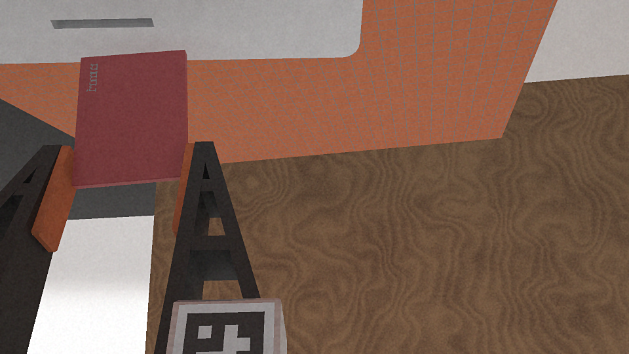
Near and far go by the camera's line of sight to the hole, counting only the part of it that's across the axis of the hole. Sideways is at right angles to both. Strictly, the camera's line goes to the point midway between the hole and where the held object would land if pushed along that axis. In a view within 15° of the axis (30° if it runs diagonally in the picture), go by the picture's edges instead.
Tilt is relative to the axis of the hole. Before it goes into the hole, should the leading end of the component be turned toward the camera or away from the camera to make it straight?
away
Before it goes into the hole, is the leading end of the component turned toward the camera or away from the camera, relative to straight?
toward
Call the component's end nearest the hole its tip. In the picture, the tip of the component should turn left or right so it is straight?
right
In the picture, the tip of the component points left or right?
left
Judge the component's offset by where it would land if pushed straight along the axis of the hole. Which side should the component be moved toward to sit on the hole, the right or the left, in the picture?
left
